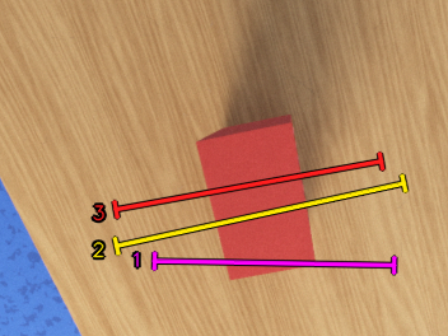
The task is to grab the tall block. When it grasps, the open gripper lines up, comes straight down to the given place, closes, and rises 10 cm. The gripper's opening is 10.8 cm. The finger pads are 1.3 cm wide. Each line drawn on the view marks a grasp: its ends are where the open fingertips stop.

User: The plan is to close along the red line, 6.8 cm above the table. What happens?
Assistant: It's held firmly, and lifts cleanly.
